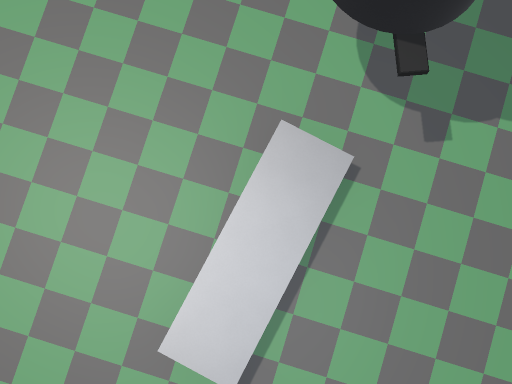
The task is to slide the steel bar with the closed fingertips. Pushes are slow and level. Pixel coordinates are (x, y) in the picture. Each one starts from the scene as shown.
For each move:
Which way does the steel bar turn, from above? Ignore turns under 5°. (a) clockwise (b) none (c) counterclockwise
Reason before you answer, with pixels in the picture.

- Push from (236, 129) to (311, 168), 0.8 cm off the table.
Center of mass: (257, 253)
Looking along the push, its line passes 5.5 cm left of the center of mass.
Pushing on the left turns it clockwise.
Answer: a

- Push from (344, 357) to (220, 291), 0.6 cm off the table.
Center of mass: (257, 253)
Looking along the push, its line passes 2.7 cm left of the center of mass.
Pushing on the left turns it clockwise.
Answer: a
